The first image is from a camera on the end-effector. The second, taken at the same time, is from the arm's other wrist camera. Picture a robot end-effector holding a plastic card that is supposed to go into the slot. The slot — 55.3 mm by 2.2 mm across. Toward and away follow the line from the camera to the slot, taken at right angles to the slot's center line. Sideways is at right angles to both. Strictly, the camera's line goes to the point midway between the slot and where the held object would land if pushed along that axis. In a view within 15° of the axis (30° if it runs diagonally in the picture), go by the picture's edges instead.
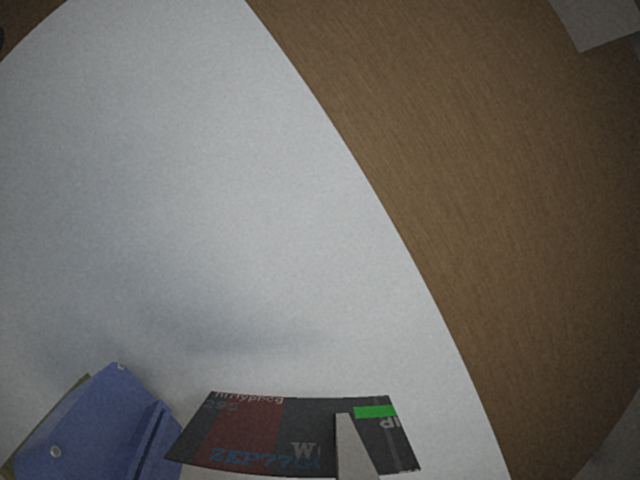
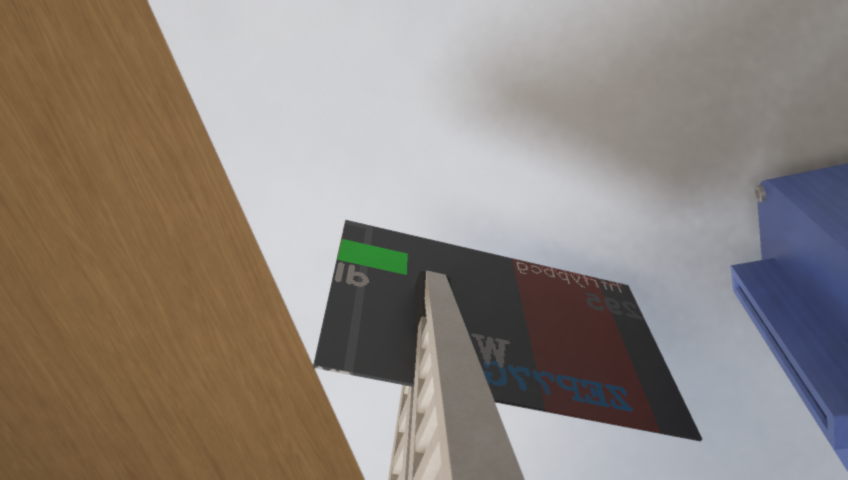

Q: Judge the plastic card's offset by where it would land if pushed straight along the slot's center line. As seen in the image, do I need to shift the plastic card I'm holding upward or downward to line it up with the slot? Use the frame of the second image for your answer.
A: downward

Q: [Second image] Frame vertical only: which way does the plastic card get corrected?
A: Toward the bottom

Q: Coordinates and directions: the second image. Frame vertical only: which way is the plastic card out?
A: Toward the top

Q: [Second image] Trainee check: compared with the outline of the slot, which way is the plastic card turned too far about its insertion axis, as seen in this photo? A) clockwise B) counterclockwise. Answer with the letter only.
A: A

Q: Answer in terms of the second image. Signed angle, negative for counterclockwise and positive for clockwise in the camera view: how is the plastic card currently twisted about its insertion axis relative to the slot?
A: 9°

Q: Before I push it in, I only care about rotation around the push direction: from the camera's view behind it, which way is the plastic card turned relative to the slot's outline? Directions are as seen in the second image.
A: Clockwise

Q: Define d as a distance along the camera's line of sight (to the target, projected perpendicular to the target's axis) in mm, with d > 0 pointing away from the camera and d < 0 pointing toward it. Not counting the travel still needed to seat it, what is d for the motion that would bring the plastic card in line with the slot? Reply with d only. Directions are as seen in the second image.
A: -1.3

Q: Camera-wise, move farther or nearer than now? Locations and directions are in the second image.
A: Nearer

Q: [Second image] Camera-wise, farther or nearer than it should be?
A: Farther

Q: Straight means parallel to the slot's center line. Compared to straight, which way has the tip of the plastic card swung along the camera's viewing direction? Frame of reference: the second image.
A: Away from the camera

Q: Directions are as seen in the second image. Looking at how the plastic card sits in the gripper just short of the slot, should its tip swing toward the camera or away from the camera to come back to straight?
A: Its tip should swing 30° toward the camera.

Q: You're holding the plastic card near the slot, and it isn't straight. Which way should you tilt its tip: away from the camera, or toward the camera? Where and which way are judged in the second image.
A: toward

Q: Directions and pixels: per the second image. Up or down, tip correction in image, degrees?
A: Up 18°
